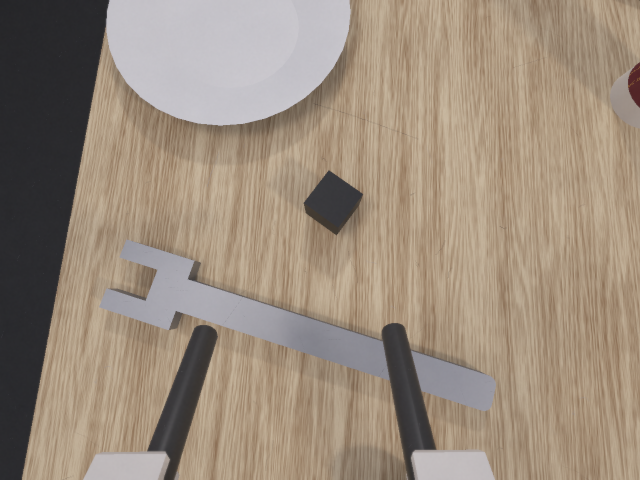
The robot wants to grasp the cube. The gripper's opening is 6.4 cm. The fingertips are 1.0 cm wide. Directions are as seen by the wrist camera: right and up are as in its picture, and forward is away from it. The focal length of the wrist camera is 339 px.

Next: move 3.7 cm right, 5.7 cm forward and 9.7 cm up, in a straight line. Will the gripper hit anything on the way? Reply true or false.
false

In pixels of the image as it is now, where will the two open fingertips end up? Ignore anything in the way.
(315, 131) and (429, 129)

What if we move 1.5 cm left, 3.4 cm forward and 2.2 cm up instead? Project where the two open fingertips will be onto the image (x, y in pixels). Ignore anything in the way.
(207, 268) and (337, 267)

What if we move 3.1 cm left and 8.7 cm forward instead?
(210, 296) and (308, 294)

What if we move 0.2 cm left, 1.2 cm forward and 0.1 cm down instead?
(220, 327) and (371, 326)

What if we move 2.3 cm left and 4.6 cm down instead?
(158, 449) and (322, 448)
